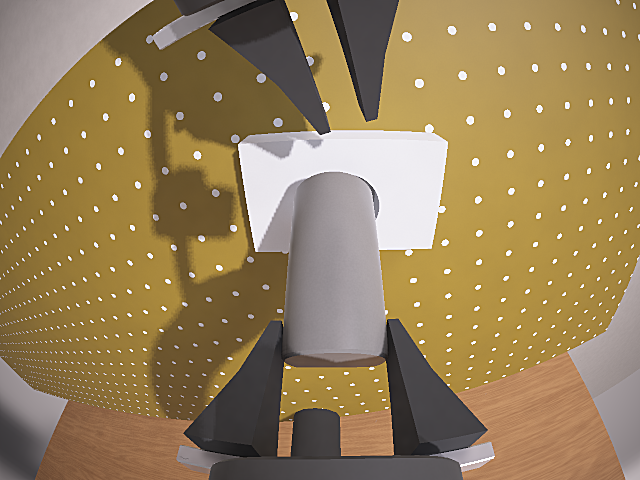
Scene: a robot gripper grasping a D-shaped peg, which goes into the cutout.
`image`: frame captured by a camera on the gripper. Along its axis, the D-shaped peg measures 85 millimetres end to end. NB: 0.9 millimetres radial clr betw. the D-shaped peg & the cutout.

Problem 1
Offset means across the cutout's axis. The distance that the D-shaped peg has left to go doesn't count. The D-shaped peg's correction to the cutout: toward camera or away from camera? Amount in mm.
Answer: Away from camera, 13 mm.
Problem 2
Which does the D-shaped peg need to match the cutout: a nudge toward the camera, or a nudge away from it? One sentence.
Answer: It needs a nudge away from the camera.
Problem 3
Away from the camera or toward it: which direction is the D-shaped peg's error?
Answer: Toward the camera.
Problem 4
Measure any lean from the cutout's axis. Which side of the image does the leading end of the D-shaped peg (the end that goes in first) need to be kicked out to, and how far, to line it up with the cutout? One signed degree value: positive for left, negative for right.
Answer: 2°
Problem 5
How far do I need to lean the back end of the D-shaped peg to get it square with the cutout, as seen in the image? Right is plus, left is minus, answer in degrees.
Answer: 2°
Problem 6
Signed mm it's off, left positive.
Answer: 5 mm
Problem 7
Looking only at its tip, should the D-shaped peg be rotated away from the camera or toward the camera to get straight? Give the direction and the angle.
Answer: Away from the camera, 23°
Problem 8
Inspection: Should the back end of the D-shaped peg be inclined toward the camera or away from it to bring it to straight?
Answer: The back end should be inclined 23° toward the camera.
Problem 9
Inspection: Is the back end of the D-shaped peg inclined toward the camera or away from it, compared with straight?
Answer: The back end is inclined 23° away from the camera.
